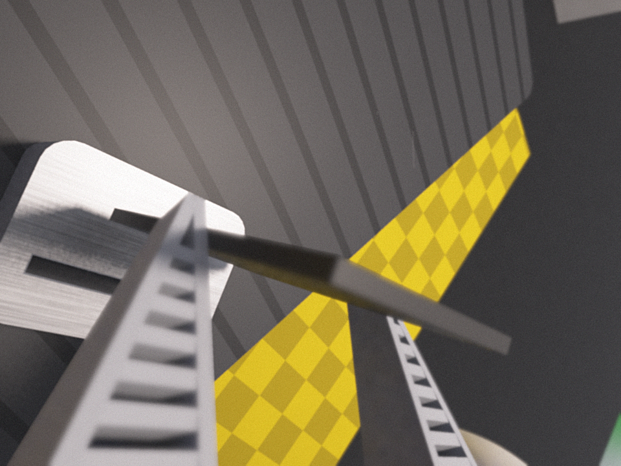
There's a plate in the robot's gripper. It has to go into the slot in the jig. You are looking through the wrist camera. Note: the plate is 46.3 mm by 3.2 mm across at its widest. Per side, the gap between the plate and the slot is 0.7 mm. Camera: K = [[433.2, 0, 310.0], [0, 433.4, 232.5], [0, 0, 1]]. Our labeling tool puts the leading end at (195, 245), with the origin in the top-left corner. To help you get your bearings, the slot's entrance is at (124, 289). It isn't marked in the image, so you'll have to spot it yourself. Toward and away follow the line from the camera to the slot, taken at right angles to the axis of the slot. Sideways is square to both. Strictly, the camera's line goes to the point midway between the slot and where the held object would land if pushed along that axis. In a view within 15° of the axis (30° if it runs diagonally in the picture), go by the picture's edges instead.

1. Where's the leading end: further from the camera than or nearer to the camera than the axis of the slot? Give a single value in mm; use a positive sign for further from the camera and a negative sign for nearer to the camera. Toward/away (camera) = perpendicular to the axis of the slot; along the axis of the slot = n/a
4.4
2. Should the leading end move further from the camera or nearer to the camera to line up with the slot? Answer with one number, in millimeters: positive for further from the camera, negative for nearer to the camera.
-4.4
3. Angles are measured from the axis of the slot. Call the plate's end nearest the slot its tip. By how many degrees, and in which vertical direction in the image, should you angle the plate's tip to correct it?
3° up
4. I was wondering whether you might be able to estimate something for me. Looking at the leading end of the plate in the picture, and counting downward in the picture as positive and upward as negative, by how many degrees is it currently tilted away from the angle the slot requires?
+3°
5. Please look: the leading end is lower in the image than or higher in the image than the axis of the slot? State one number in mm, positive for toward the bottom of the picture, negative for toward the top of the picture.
-19.7
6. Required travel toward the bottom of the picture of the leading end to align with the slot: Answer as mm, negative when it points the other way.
19.7
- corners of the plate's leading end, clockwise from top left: (114, 207), (261, 264), (258, 274), (108, 219)
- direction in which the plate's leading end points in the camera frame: [-0.65, -0.11, 0.75]
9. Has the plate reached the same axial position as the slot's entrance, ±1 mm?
no
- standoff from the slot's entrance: 12.2 mm
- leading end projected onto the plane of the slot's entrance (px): (177, 237)
